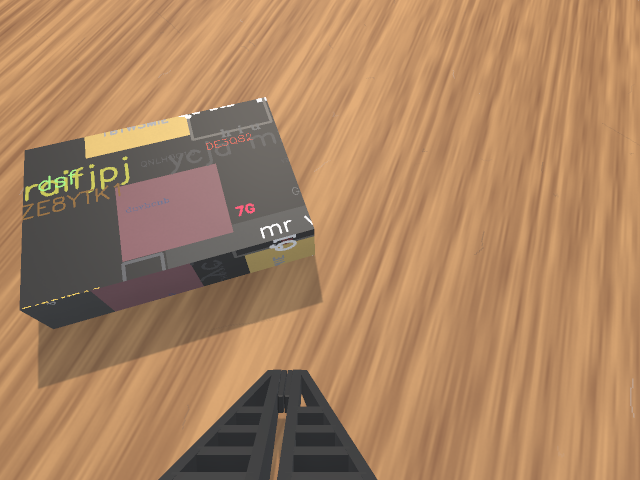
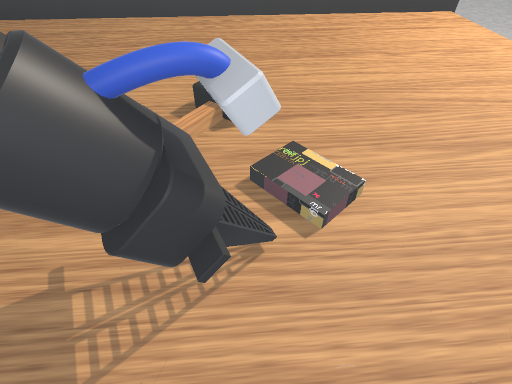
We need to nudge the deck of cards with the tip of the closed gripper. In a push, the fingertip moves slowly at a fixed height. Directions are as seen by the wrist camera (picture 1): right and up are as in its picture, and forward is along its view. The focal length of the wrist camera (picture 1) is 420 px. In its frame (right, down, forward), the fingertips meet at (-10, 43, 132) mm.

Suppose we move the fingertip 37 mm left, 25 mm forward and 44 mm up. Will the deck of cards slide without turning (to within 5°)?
Yes
